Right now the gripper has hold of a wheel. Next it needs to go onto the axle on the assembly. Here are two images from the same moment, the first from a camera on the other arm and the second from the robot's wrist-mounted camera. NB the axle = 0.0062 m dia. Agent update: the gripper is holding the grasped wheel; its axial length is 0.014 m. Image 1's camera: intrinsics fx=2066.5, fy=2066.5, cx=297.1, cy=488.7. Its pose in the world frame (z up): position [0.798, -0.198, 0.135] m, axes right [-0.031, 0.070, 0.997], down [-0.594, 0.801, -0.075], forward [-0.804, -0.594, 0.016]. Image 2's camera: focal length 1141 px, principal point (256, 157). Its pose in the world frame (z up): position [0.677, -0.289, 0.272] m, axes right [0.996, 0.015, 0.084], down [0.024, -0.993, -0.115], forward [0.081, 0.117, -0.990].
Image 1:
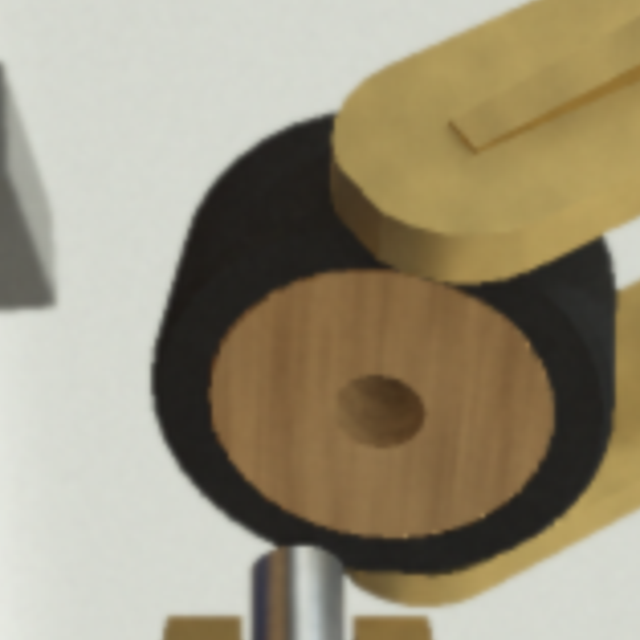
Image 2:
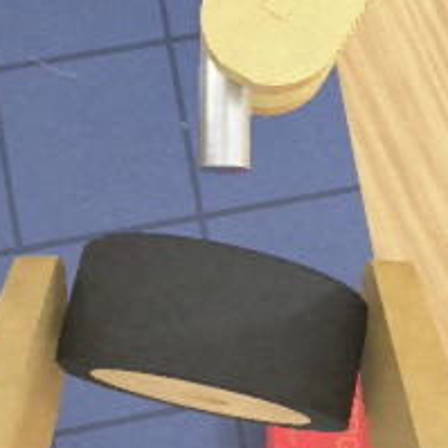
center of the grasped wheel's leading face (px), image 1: (378, 412)
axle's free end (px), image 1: (297, 572)
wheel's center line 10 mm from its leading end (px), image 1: (391, 326)
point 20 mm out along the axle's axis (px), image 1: (297, 342)
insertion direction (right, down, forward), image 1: [0.00, 0.80, -0.59]
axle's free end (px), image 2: (223, 169)
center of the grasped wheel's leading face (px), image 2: (227, 277)
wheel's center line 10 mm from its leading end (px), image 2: (207, 364)
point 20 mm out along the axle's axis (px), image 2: (221, 339)
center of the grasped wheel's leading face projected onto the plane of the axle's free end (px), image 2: (229, 161)
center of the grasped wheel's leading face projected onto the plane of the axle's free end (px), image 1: (383, 568)

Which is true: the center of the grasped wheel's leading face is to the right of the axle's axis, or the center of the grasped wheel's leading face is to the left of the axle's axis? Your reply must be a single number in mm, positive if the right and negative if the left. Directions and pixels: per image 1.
5.7

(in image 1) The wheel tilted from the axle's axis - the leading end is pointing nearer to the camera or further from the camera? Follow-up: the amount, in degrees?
nearer, 12°

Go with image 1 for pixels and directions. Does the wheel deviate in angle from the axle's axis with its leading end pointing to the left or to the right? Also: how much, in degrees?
left, 7°

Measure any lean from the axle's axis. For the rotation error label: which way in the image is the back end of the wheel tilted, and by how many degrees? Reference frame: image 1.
Right, 7°

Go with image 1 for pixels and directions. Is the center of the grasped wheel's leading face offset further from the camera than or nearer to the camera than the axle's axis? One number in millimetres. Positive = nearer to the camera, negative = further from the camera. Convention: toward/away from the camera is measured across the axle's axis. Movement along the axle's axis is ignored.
0.3

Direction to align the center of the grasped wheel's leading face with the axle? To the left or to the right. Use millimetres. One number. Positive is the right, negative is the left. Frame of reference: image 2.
-0.6
